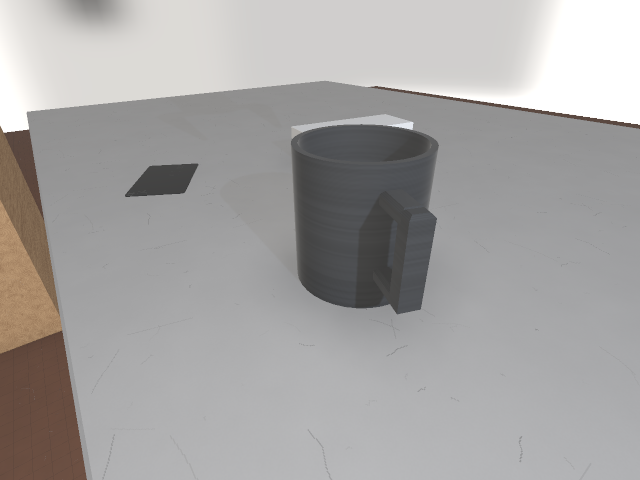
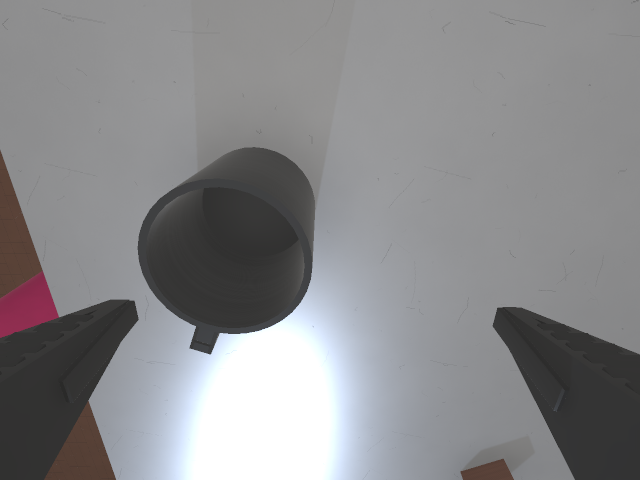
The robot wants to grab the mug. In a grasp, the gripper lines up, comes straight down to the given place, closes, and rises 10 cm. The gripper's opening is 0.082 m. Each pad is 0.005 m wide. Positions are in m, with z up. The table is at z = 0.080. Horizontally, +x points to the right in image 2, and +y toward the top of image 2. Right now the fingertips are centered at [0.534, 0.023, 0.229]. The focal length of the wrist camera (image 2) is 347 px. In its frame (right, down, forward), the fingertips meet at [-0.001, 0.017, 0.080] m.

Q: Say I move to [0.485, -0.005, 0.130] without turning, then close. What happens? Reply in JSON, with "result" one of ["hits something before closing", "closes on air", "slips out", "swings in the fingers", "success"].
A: {"result": "hits something before closing"}

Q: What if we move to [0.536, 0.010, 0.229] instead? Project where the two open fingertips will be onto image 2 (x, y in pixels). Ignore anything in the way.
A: [157, 353] and [493, 359]

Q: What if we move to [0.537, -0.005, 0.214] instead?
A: [193, 355] and [464, 360]

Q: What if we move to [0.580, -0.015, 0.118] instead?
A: [328, 251] and [472, 254]

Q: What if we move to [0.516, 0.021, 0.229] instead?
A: [60, 314] and [414, 321]

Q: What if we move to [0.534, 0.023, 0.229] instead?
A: [137, 309] and [494, 316]

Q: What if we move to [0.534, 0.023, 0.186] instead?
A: [199, 235] and [437, 240]

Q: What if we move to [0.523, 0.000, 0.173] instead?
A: [189, 276] and [391, 280]
